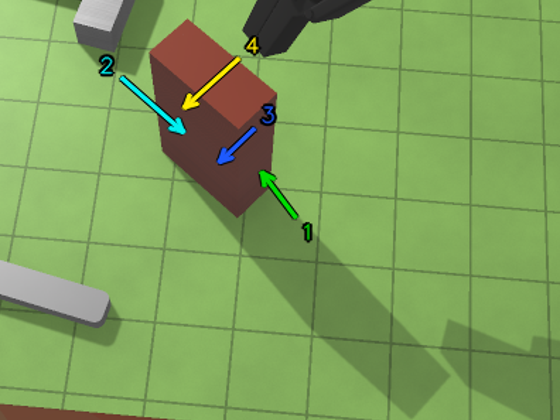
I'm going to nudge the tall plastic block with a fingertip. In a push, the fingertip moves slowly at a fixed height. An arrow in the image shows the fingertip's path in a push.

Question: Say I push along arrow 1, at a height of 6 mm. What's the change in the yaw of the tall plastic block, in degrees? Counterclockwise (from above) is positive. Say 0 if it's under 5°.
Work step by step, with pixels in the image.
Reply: The push goes from (295, 216) to (262, 172).
In the image, it goes mostly up.
The center of mass is at (214, 125). Projected to the push's height, it's at (215, 165).
The push's line passes right of the center of mass.
Pushing up, right of the center of mass, turns it counterclockwise.
Answer: 14
